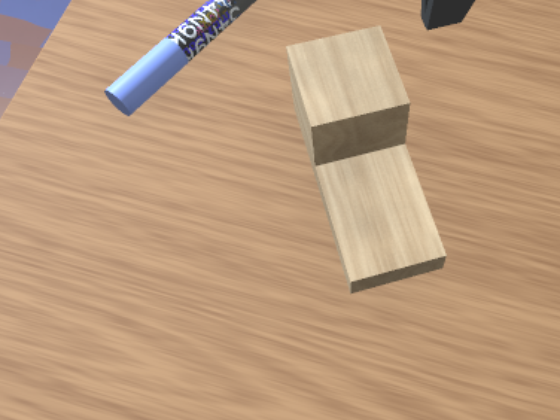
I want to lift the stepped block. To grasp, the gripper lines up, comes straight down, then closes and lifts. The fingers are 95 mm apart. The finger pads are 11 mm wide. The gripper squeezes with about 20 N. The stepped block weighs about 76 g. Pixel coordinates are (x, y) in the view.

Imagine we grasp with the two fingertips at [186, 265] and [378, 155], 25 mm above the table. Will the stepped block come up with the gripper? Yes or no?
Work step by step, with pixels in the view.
Way in: a finger hits the stepped block at [388, 108].
Answer: No
